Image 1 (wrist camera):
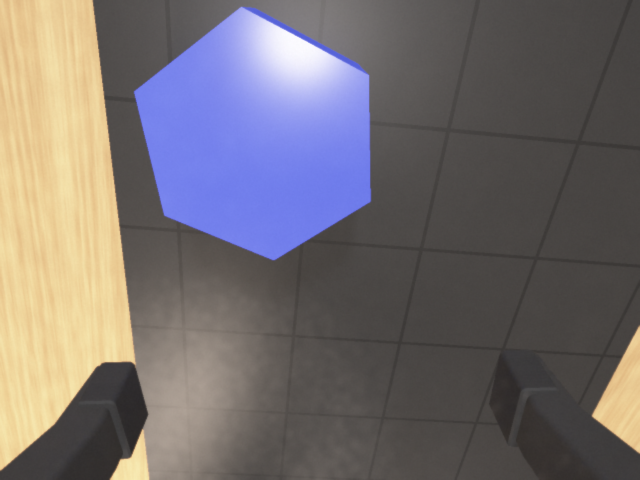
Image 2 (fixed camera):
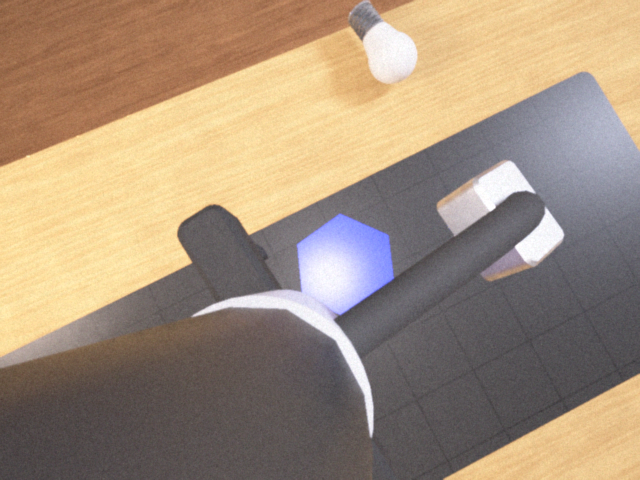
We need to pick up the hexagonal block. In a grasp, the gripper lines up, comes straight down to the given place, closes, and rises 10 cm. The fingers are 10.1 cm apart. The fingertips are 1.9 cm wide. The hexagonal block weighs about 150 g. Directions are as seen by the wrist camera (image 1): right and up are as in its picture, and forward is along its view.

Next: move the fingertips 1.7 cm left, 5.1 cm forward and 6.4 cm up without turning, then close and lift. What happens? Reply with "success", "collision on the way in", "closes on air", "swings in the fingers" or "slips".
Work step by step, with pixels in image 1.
Open fingertips: (150, 186) and (402, 180)
Their height above the table: 1.3 cm
Way in: clear.
The fingers overlap it by 2.3 cm from their tips.
Width at the pads: 7.3 cm
Once gripped, the pads press on it head-on.
Weight: about 150 g
Center of mass: (264, 136), 2.1 cm horizontally from the middle of where it's gripped
The pads can hold that.
Answer: success

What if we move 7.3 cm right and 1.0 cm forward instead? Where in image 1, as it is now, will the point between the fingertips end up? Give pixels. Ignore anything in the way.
(555, 373)

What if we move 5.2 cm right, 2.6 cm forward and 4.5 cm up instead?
(467, 229)

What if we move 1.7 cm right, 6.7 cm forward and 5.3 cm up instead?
(356, 213)

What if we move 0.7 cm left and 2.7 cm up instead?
(294, 291)
